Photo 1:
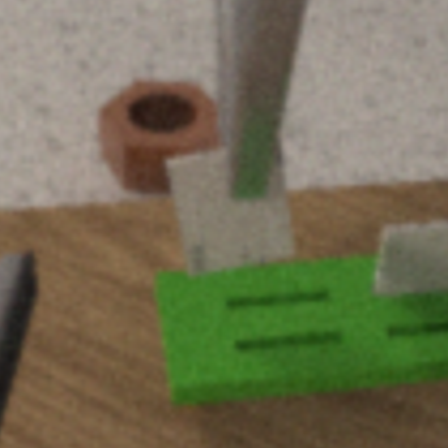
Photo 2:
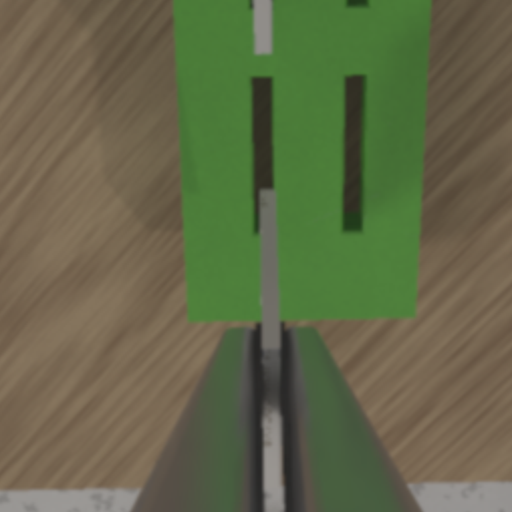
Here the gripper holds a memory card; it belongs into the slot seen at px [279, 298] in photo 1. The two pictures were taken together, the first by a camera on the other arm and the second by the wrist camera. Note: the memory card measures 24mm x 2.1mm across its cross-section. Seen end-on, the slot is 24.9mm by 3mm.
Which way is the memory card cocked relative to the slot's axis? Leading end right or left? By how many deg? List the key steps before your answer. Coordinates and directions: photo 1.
Leading end at [241, 263]
30 mm back along its center line: [224, 158]
If it were straight, that would be at [247, 156]
The difference has a component of 22.7 px left
At about 4.8 px/mm, that's 22.7 / 4.8 = 4.7 mm
Its back end leans asin(4.7 / 30) = 9° that way, so its leading end points right
Answer: Right, 9 deg
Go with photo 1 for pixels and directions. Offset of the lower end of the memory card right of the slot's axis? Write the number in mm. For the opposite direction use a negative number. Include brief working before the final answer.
Leading end at [241, 263], slot at [279, 298]
Gap along the axis ≈ 12.5 mm
Pushed straight in, it lands at [238, 303]
Its miss has a component of 40.6 px left
Scale that way ≈ 4.29 px/mm
Offset = 40.6 / 4.29 = 9.5 mm
Answer: -9.5
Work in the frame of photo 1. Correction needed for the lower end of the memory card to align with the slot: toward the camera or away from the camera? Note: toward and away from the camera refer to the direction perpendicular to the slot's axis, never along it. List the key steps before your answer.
Photo 1: leading end at [241, 263], slot at [279, 298]
Photo 2: leading end at [268, 258], slot at [263, 157]
Let g be the gap along the axis, d the offset away from photo 1's camera, and s the offset to the right in photo 1
s ≈ -9.5 mm
In photo 1 it looks 6.9 mm out along the axis: 0.71 g + 0.7 d + 0.02 s = 6.9
In photo 2 it looks 0.1 mm across the axis (right is positive): -0.97 d + 0.26 s = 0.1
Solving: g = 12.6 mm, d = -2.6 mm
Answer: Away
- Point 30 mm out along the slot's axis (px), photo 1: [289, 198]
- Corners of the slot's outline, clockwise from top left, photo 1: [225, 298], [329, 289], [332, 298], [227, 307]
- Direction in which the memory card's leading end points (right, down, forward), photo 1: [0.12, 0.77, 0.63]
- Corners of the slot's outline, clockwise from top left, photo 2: [251, 77], [273, 77], [274, 233], [254, 233]
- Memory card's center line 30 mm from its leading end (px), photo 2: [271, 410]
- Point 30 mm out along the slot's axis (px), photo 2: [267, 258]
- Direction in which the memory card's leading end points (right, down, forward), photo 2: [0.00, -0.61, 0.79]
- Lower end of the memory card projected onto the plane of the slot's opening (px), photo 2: [266, 217]
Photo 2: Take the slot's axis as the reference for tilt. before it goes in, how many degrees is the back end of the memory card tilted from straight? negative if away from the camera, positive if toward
-9°
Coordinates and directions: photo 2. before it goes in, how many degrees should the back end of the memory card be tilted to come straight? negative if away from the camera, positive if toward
+9°
